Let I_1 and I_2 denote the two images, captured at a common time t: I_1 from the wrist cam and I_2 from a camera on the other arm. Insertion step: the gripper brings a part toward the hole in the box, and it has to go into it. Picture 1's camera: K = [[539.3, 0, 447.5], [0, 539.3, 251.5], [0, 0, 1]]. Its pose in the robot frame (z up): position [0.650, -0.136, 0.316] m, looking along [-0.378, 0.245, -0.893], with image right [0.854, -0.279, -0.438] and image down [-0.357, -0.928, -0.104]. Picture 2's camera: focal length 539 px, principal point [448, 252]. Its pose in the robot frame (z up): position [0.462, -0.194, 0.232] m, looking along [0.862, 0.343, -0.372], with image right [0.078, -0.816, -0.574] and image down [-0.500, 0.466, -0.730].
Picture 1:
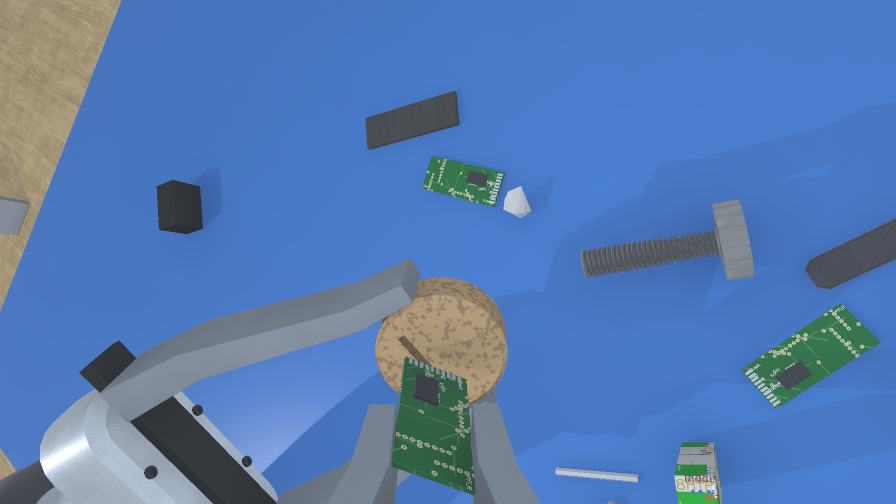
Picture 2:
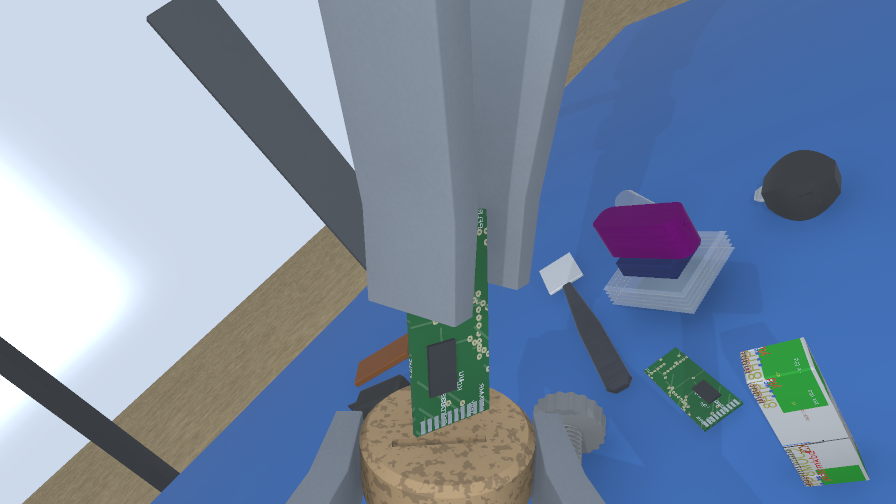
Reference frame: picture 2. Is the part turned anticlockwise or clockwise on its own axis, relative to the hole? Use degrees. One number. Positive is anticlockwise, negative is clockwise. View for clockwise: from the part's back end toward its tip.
+29
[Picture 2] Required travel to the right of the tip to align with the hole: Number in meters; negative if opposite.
-0.0034
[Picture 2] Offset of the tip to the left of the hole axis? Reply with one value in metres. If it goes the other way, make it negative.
-0.0034
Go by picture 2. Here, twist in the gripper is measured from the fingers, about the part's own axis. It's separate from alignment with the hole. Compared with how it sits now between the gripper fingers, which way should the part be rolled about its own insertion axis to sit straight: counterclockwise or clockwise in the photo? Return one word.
counterclockwise
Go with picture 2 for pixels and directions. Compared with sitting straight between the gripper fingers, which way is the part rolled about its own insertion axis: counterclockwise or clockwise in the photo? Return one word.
clockwise
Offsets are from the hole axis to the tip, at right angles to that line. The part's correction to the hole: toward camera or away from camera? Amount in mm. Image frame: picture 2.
Toward camera, 3.3 mm.
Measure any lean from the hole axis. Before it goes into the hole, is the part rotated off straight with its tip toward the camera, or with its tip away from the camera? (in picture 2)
It's rotated with its tip toward the camera.
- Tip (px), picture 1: [435, 369]
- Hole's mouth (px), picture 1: [422, 361]
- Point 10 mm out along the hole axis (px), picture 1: [419, 377]
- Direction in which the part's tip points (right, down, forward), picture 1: [-0.02, -0.29, 0.96]
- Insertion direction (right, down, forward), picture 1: [0.05, -0.38, 0.93]
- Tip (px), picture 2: [452, 421]
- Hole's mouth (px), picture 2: [439, 440]
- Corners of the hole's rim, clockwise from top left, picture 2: [392, 439], [485, 434], [486, 442], [392, 446]
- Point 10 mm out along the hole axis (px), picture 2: [439, 408]
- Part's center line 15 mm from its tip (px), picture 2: [451, 369]
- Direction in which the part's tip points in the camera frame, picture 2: [0.03, 0.97, 0.25]
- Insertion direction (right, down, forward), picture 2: [-0.01, 0.94, 0.35]
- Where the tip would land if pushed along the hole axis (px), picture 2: [452, 432]
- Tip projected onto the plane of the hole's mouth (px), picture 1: [435, 364]
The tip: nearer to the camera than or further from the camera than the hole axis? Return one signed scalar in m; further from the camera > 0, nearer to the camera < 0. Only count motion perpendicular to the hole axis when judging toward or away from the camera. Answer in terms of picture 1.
+0.0004
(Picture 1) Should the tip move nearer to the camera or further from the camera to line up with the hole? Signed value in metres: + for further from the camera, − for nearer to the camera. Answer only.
-0.0004
